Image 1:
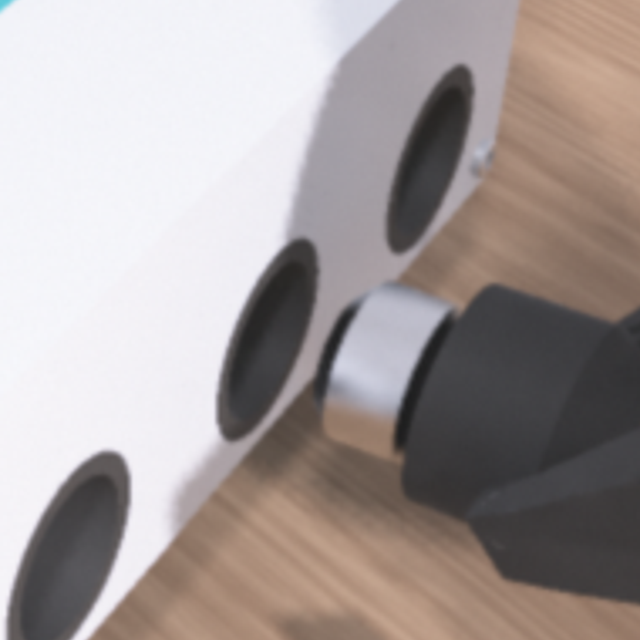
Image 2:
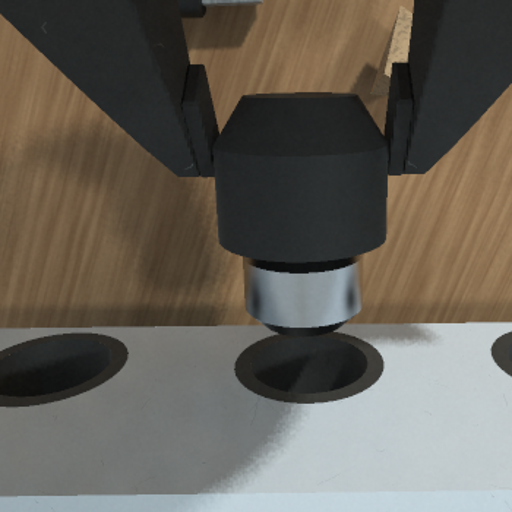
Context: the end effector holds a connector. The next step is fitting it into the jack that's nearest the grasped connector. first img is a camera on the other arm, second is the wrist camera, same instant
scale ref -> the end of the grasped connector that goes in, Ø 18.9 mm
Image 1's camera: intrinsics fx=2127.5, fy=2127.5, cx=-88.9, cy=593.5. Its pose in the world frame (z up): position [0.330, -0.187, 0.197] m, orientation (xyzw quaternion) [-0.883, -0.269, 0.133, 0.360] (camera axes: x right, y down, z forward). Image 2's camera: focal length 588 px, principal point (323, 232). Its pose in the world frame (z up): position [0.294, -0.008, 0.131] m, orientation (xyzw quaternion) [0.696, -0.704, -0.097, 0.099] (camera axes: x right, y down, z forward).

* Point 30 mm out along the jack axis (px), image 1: (510, 430)
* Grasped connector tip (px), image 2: (304, 318)
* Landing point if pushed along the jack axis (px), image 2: (305, 367)
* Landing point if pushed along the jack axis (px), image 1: (271, 327)
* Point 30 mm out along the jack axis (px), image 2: (306, 187)
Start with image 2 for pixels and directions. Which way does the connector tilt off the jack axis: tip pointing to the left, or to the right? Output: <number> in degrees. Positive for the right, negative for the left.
0.0
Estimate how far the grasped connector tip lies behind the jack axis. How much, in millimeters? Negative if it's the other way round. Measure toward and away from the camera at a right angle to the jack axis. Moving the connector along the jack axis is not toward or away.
-1.6
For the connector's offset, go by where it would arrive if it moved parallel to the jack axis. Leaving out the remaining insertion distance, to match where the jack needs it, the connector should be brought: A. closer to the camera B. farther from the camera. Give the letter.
B
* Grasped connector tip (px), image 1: (340, 352)
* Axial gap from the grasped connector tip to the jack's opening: 8.8 mm
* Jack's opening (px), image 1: (268, 341)
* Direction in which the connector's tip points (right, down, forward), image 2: [0.01, 0.96, 0.27]
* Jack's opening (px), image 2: (309, 362)
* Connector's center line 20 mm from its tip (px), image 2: (302, 197)
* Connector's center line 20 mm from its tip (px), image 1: (504, 412)
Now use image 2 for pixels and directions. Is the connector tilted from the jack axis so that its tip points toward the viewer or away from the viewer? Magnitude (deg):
0.0°
